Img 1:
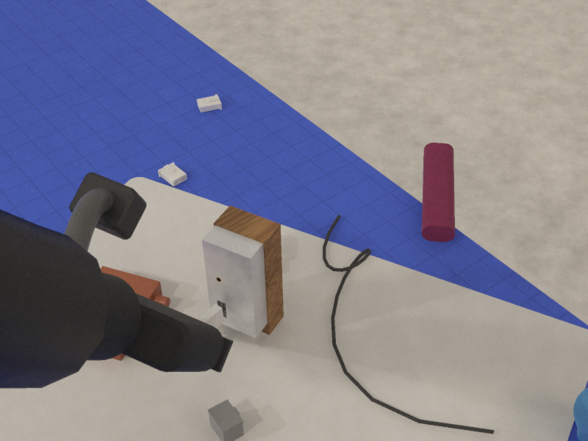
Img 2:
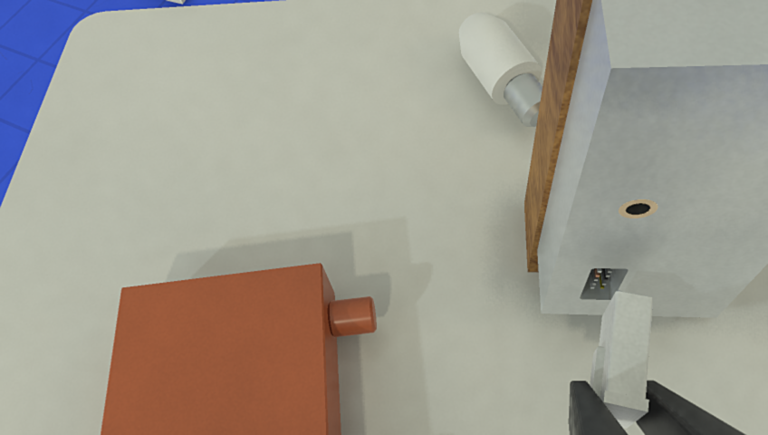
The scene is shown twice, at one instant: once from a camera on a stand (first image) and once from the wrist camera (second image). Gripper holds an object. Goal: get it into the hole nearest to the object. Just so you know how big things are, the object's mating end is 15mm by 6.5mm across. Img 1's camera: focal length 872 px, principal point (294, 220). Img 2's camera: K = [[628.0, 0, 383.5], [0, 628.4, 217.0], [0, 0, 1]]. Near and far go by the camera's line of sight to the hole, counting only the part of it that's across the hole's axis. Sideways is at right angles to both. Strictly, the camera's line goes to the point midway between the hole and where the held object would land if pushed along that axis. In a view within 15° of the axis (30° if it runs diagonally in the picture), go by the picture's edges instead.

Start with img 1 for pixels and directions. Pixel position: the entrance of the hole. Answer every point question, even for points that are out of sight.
(221, 309)
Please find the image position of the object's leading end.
(220, 312)
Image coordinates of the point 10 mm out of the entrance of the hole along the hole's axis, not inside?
(214, 318)
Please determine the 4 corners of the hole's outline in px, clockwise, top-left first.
(216, 299), (225, 303), (226, 318), (218, 314)
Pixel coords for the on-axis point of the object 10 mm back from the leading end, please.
(210, 321)
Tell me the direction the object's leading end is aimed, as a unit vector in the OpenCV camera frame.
[0.64, -0.56, 0.53]
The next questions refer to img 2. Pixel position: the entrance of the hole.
(602, 284)
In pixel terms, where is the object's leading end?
(626, 306)
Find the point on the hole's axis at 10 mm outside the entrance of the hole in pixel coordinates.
(608, 332)
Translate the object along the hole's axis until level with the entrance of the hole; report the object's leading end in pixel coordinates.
(622, 276)
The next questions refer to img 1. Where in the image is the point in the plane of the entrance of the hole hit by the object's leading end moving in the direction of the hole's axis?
(225, 306)
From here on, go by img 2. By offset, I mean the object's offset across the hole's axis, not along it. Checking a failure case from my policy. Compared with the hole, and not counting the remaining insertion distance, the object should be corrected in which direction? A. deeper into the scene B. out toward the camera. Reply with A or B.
A
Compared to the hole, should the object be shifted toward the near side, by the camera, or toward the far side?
Toward the far side, 3.4 mm.
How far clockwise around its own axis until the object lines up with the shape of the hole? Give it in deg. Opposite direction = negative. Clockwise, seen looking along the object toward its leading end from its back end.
1
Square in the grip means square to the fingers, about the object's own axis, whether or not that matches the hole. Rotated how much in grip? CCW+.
+6°
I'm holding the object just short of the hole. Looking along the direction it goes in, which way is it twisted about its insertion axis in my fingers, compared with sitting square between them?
Counterclockwise
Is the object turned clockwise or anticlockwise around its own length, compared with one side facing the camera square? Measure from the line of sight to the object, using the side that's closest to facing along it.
Clockwise
